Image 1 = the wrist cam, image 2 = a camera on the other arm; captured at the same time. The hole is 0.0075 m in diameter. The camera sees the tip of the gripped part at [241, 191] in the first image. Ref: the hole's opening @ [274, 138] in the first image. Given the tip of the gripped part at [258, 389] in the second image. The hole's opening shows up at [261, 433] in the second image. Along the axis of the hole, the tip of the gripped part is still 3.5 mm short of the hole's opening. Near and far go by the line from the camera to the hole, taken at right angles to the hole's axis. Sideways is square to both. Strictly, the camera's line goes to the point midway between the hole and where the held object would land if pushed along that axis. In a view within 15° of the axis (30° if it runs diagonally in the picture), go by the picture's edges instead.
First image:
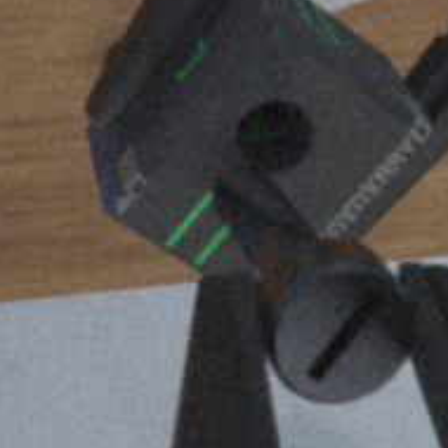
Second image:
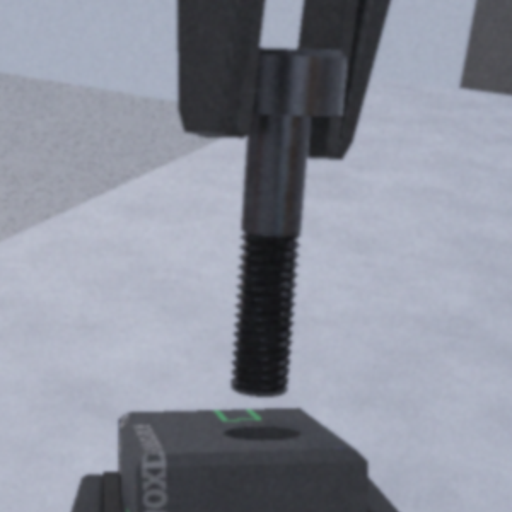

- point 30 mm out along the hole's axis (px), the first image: [350, 306]
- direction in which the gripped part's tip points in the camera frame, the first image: [-0.23, -0.33, 0.91]
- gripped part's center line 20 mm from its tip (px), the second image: [274, 186]
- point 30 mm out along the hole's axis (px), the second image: [263, 110]
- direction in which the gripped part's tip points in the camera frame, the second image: [-0.04, 0.95, 0.31]
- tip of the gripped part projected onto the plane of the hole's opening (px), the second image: [258, 424]
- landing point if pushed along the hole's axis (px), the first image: [235, 174]
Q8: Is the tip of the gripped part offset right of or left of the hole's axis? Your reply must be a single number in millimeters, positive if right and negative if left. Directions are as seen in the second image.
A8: 0
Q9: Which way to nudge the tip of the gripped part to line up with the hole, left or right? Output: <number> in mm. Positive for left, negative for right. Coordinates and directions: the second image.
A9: 0
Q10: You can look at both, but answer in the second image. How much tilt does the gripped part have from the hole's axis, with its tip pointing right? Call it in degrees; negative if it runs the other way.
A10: -4
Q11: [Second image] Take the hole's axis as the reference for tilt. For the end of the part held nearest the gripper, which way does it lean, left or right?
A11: right
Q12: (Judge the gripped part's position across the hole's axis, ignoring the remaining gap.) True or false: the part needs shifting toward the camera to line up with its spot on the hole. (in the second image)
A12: True
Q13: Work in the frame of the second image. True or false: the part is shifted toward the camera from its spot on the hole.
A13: False
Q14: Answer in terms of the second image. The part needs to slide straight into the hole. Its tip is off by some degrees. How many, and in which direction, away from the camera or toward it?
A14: 7 degrees, away from the camera.
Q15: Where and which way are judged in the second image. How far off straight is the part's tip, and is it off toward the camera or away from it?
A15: 7°, away from the camera
